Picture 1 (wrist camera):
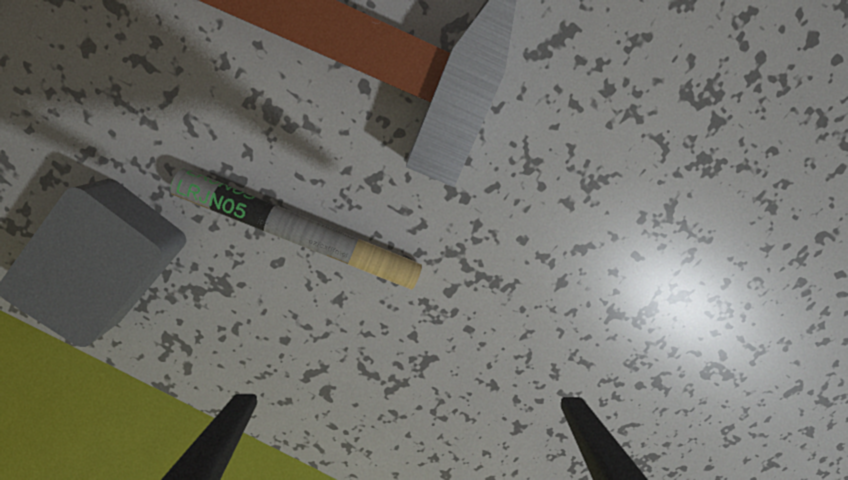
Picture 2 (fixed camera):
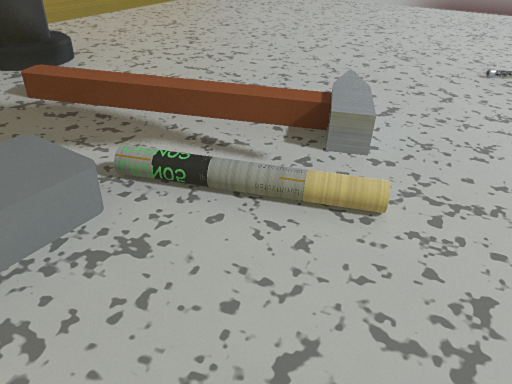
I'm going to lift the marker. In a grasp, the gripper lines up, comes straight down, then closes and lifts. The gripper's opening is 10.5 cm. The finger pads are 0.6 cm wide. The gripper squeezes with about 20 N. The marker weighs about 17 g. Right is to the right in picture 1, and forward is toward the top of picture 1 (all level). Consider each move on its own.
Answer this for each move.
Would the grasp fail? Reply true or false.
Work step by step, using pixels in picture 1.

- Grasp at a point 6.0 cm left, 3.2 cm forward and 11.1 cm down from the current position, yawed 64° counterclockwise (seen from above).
Open fingertips: (273, 295) and (345, 140)
Their height above the table: 0.2 cm
Way in: clear.
The fingers overlap it by 1.4 cm from their tips.
Width at the pads: 1.5 cm
Once gripped, the pads press on it head-on.
Weight: about 17 g
Center of mass: (304, 231), 0.1 cm horizontally from the middle of where it's gripped
The pads can hold that.
Answer: false

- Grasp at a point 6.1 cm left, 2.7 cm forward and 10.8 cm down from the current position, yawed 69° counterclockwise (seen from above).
Open fingertips: (278, 307) and (335, 145)
Their height above the table: 0.6 cm
Way in: clear.
The fingers overlap it by 1.0 cm from their tips.
Width at the pads: 1.5 cm
Once gripped, the pads press on it head-on.
Weight: about 17 g
Center of mass: (304, 231), 0.0 cm horizontally from the middle of where it's gripped
The pads can hold that.
Answer: false

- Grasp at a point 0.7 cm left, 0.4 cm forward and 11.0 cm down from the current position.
Open fingertips: (312, 265) and (487, 268)
Their height above the table: 0.3 cm
Way in: clear.
The fingers overlap it by 1.3 cm from their tips.
They meet a corner or a slope.
That's too steep for friction to hold.
Answer: true
